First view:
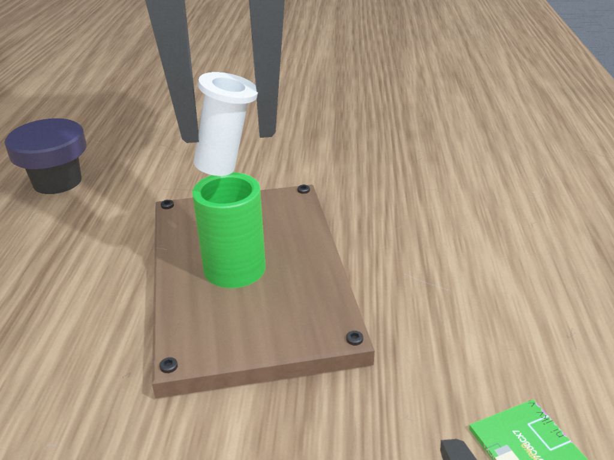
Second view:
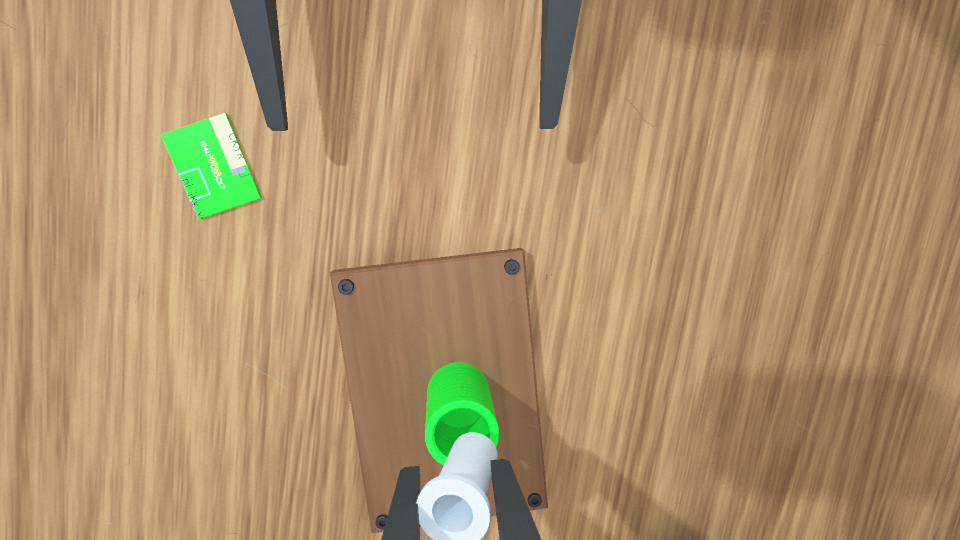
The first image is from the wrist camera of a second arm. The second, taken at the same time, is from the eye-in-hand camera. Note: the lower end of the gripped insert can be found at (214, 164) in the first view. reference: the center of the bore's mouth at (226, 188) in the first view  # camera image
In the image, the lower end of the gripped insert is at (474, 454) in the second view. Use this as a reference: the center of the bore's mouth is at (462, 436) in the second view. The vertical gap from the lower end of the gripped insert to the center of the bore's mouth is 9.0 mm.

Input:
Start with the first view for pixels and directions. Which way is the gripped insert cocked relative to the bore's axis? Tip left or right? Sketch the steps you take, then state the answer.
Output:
Tip at (214, 164)
30 mm back along its center line: (228, 85)
If it were straight, that would be at (204, 83)
The difference has a component of 23.7 px right
At about 3.11 px/mm, that's 23.7 / 3.11 = 7.6 mm
Its tail end leans asin(7.6 / 30) = 15° that way, so its tip points left
=> Left
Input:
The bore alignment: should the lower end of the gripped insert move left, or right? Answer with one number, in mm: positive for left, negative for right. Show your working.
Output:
Tip at (214, 164), bore at (226, 188)
Gap along the axis ≈ 9.0 mm
Pushed straight in, it lands at (216, 186)
Its miss has a component of 9.2 px left
Scale that way ≈ 2.82 px/mm
Offset = 9.2 / 2.82 = 3.3 mm
=> -3.3
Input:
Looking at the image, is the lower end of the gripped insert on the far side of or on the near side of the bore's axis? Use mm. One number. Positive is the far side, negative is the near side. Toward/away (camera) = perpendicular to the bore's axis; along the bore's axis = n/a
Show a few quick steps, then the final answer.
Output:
The first view: tip at (214, 164), bore at (226, 188)
The second view: tip at (474, 454), bore at (462, 436)
Let g be the gap along the axis, d the offset away from the first view's camera, and s the offset to the right in the first view
s ≈ -3.3 mm
In the first view it looks 8.6 mm out along the axis: 0.86 g + 0.52 d = 8.6
In the second view it looks 5.7 mm out along the axis: 0.46 g + 0.89 d + 0.01 s = 5.7
Solving: g = 8.9 mm, d = 1.9 mm
=> 1.9
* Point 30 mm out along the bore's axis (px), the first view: (217, 110)
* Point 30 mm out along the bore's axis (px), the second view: (467, 488)
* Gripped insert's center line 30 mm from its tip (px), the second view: (452, 513)
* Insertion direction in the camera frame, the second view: [-0.08, -0.18, 0.98]
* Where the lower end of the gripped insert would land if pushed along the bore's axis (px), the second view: (472, 440)
